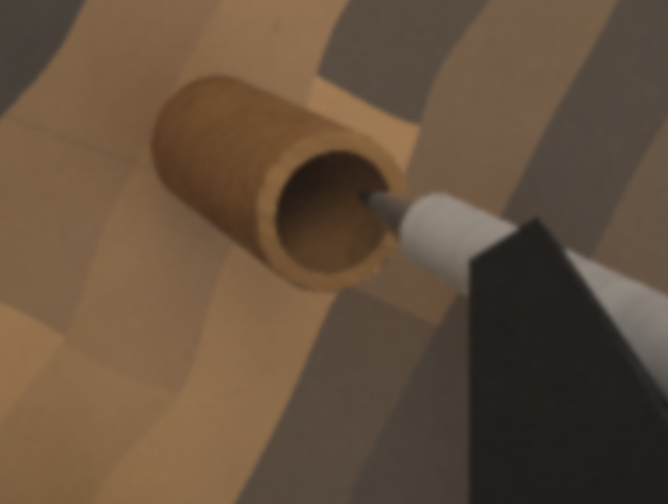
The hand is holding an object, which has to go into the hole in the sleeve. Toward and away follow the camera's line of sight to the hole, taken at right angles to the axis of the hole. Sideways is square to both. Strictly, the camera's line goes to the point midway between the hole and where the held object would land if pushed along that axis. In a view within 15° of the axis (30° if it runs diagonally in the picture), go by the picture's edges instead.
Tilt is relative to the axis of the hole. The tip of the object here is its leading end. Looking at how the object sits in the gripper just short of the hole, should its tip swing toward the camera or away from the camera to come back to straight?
Its tip should swing 2.3° away from the camera.
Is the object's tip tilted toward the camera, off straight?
Yes.
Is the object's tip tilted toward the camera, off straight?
Yes.
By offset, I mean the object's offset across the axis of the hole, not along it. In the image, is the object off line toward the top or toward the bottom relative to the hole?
Toward the top
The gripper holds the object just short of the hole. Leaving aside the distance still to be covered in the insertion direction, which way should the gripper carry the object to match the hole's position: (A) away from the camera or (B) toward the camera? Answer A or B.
B
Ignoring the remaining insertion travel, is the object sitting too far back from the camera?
Yes.
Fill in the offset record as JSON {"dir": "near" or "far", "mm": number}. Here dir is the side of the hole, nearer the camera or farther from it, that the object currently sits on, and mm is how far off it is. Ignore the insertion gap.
{"dir": "far", "mm": 2.0}
